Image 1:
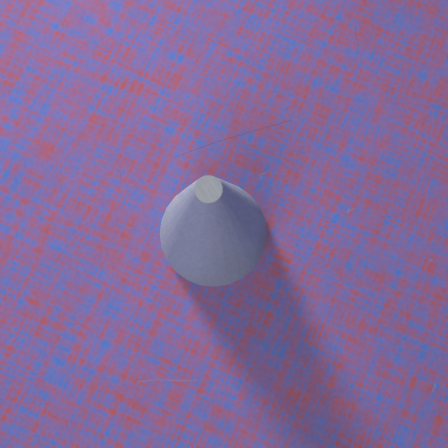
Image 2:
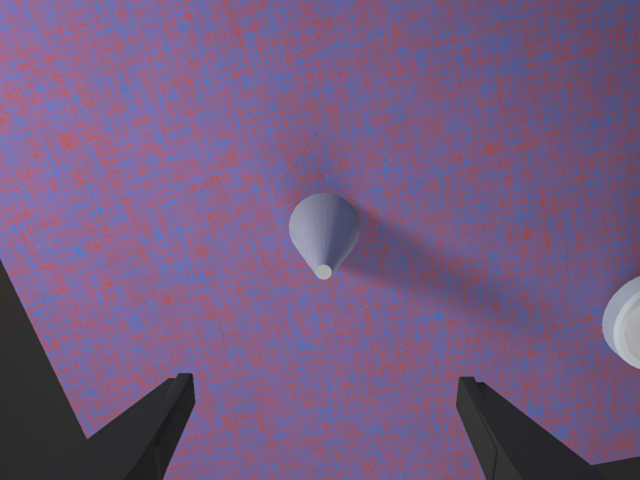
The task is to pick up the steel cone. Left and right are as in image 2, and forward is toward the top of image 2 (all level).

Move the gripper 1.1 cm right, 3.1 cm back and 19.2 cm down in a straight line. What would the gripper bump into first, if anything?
Nothing
